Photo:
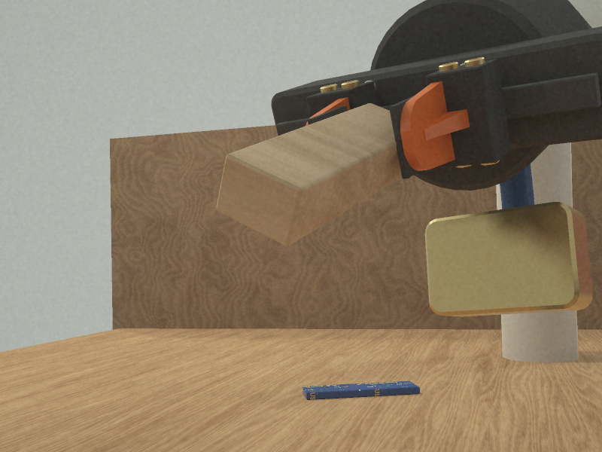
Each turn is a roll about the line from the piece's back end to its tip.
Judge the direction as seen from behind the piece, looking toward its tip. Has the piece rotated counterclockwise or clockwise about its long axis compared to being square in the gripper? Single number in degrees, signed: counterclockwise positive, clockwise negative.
28
